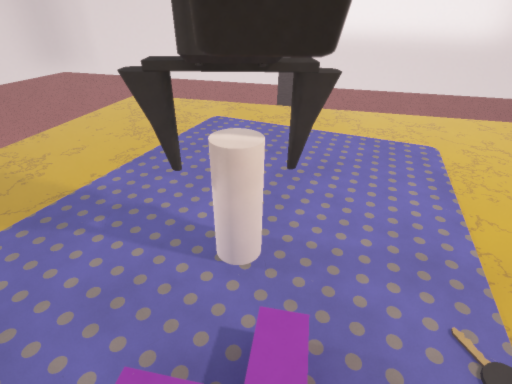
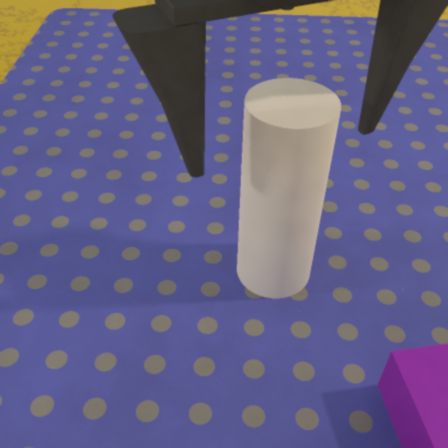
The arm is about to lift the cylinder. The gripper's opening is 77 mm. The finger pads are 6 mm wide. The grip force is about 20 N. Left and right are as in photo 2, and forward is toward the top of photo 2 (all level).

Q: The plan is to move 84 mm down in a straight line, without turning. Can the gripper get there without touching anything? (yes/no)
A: no
